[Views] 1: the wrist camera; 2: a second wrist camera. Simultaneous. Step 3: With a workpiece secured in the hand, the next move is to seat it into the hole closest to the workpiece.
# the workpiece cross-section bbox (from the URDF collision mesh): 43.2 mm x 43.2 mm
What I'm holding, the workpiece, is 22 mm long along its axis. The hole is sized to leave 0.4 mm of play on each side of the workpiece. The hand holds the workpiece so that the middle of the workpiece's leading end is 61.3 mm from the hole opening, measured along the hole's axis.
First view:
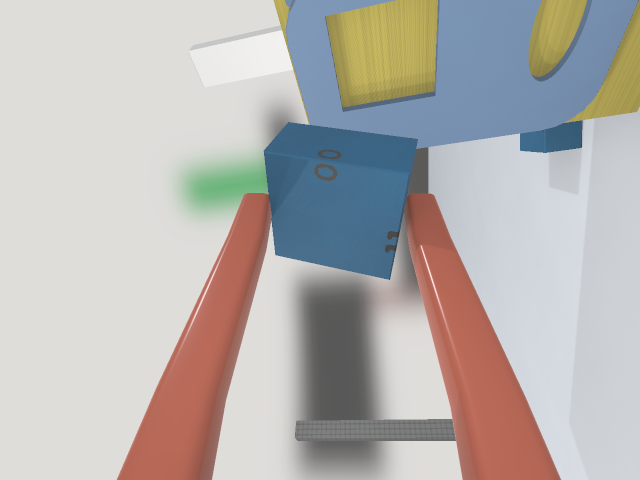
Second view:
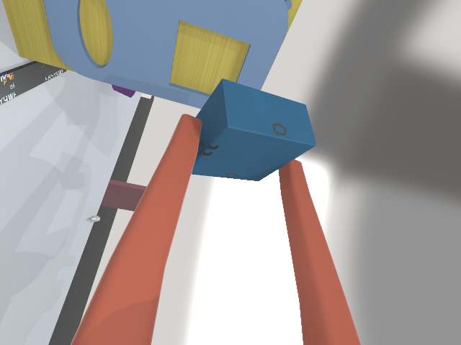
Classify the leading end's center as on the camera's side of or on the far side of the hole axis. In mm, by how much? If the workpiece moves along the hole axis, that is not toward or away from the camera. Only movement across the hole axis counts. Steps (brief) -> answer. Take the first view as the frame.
The first view: leading end at (347, 185), hole at (384, 59)
The second view: leading end at (241, 119), hole at (207, 66)
Let g be the gap along the axis, d the offset away from the first view's camera, and s the offset to the right in the first view
s ≈ -18.7 mm
In the first view it looks 37.6 mm out along the axis: 0.47 g + 0.88 d + 0.1 s = 37.6
In the second view it looks 20.3 mm out along the axis: 0.47 g - 0.88 d - 0.11 s = 20.3
Solving: g = 61.4 mm, d = 12.1 mm
Final answer: 12.1 mm to the far side
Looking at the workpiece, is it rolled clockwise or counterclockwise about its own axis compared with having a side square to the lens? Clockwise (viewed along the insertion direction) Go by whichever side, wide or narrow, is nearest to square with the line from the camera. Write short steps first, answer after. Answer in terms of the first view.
Across its leading end, its midline runs from (293, 176) to (405, 195)
Square to the camera, that would run from (294, 162) to (400, 208)
So it's rolled about 17° counterclockwise
Final answer: Counterclockwise
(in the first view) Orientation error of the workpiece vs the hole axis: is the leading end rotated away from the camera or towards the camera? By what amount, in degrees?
14° away
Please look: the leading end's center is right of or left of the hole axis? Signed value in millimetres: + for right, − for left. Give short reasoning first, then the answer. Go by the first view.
Leading end at (347, 185), hole at (384, 59)
Gap along the axis ≈ 61.3 mm
Pushed straight in, it lands at (345, 91)
Its miss has a component of 42.3 px left
Scale that way ≈ 2.26 px/mm
Offset = 42.3 / 2.26 = 18.7 mm
Final answer: -18.7
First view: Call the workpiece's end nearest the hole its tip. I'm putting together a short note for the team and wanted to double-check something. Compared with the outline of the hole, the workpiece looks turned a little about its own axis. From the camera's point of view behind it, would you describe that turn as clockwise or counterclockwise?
Clockwise
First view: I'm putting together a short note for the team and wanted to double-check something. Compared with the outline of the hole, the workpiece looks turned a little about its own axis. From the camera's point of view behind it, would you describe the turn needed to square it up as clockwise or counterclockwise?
Counterclockwise
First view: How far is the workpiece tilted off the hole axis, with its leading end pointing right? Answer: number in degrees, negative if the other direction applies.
13
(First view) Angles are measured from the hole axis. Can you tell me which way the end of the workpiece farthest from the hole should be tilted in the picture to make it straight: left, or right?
Right
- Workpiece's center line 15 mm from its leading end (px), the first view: (337, 209)
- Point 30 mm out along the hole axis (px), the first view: (391, 99)
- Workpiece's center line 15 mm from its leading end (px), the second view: (245, 147)
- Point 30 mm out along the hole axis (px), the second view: (203, 92)
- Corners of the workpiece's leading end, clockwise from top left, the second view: (222, 78), (304, 104), (253, 146), (184, 134)
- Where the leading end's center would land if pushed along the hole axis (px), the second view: (240, 59)
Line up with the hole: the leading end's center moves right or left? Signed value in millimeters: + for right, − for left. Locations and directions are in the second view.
-21.2
